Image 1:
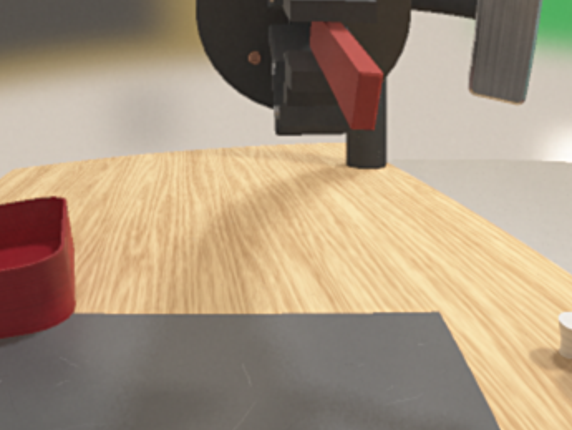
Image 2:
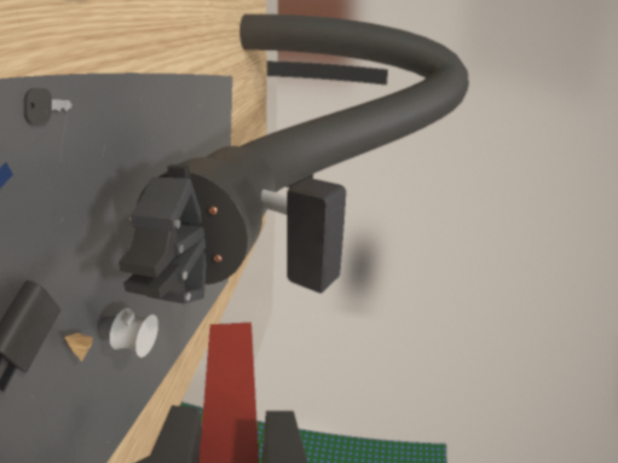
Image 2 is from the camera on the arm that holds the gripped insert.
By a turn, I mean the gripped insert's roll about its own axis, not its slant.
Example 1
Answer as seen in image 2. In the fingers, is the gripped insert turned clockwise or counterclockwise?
Counterclockwise

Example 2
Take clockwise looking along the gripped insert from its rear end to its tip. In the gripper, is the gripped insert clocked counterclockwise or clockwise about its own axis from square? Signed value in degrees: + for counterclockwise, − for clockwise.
4
